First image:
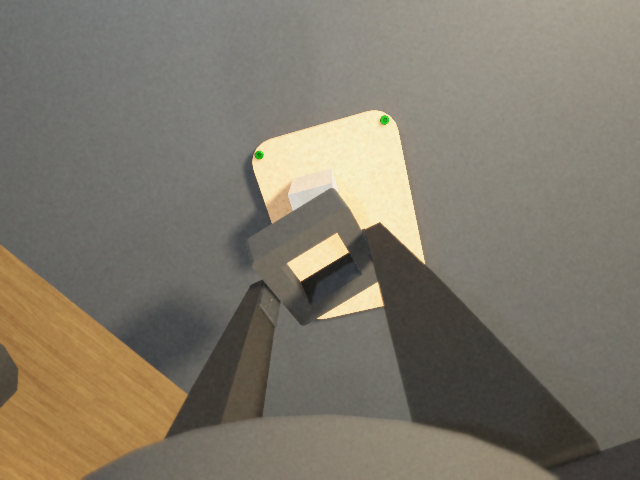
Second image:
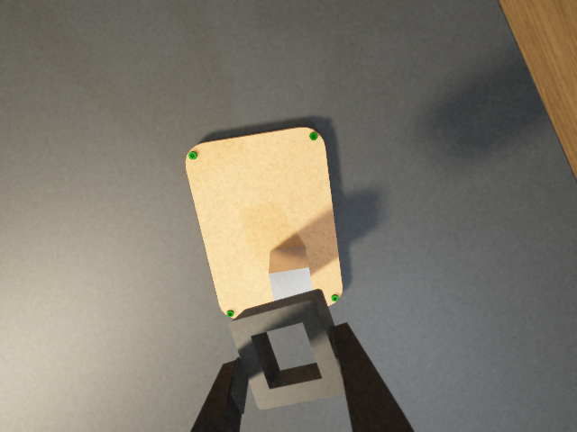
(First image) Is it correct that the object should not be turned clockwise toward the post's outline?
No

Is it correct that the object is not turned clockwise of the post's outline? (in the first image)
Yes

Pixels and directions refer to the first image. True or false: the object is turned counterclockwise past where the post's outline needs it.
True

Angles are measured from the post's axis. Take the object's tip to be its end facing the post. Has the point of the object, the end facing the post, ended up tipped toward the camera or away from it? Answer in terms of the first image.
Toward the camera

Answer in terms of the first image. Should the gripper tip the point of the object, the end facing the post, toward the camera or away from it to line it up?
Away from it

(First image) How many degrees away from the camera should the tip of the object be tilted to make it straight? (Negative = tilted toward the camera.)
8°

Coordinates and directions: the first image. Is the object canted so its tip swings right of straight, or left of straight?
Left

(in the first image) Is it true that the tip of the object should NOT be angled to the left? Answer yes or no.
yes
